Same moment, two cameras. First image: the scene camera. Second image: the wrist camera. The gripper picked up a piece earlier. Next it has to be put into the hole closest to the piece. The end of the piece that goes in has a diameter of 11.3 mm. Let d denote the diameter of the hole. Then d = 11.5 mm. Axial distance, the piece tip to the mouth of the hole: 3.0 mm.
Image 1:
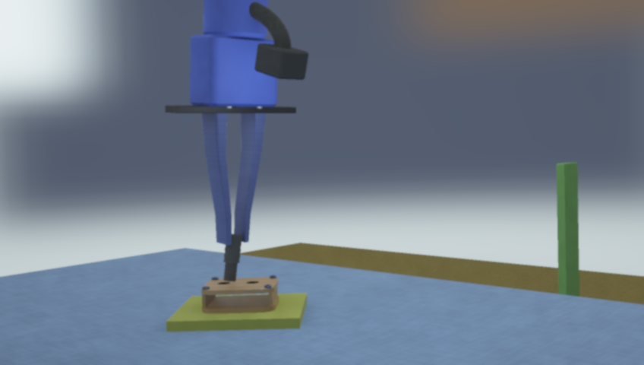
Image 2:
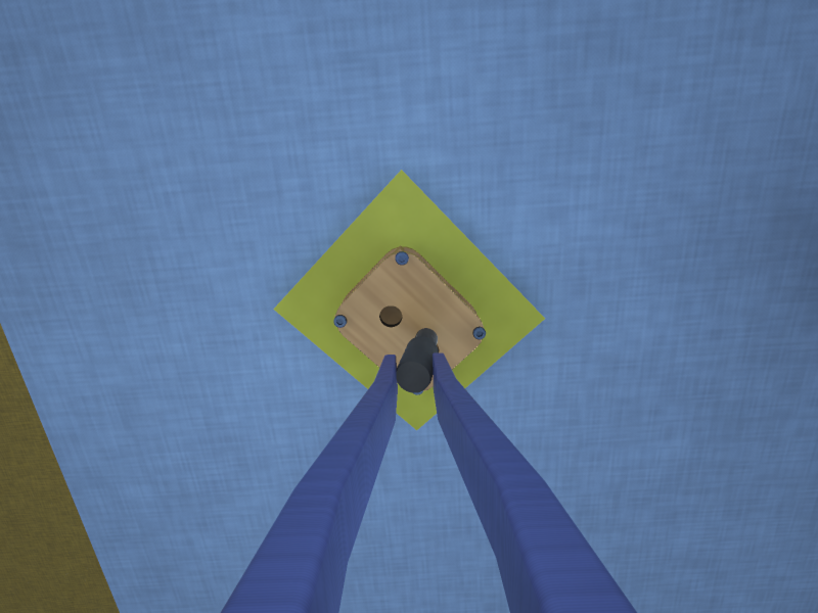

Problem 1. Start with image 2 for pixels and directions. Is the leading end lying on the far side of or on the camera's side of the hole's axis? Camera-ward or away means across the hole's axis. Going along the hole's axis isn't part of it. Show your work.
Image 2: leading end at [426, 338], hole at [427, 350]
Image 1: leading end at [229, 280], hole at [223, 283]
Let g be the gap along the axis, d the offset away from image 2's camera, and s the offset to the right in image 2
s ≈ 0.2 mm
In image 2 it looks -6.3 mm out along the axis: 0.4 g + 0.91 d = -6.3
In image 1 it looks 1.8 mm out along the axis: 0.98 g + 0.14 d - 0.12 s = 1.8
Solving: g = 3.0 mm, d = -8.3 mm
=> camera's side
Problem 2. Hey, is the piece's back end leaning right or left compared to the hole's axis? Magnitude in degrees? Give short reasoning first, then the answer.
Leading end at [426, 338]
30 mm back along its center line: [417, 363]
If it were straight, that would be at [430, 364]
The difference has a component of 12.3 px left
At about 2.33 px/mm, that's 12.3 / 2.33 = 5.3 mm
Its back end leans asin(5.3 / 30) = 10° that way, so its leading end points right
=> 10 degrees left
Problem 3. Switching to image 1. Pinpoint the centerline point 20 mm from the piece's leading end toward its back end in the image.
[231, 258]
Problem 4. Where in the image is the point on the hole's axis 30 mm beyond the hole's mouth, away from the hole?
[222, 250]
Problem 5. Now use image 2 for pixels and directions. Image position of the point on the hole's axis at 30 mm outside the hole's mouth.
[431, 377]
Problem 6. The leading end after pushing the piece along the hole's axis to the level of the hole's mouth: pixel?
[426, 335]
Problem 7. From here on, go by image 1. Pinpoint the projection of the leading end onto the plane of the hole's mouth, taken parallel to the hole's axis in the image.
[229, 284]
